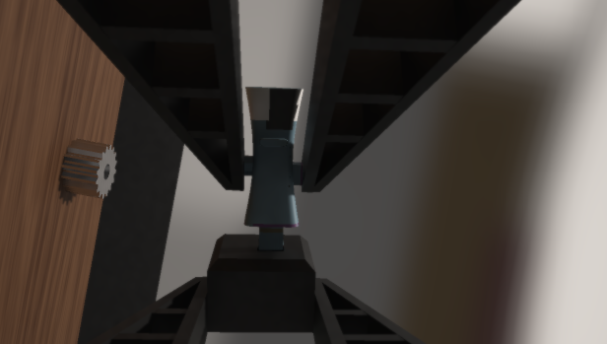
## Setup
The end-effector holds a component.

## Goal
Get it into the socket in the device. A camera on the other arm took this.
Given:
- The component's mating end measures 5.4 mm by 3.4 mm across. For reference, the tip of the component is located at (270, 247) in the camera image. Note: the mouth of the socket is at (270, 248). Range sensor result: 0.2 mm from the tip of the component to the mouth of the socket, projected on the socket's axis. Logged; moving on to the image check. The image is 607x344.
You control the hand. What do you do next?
It's lined up and straight, so slide it straight in.
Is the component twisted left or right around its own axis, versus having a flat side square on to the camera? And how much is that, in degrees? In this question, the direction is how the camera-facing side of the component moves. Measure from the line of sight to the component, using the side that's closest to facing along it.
1° right
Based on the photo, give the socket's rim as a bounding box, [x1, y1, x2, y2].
[257, 245, 284, 251]
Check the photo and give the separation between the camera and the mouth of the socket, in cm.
13.1 cm
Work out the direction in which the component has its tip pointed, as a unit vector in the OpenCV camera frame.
[-0.03, 0.97, 0.24]
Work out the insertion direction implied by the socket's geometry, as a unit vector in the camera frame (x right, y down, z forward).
[-0.03, 0.97, 0.24]
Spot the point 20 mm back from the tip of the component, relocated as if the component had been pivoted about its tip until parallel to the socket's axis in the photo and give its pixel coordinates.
(272, 159)
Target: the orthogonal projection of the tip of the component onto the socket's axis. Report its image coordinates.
(270, 247)
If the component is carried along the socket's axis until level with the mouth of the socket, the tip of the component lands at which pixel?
(270, 248)
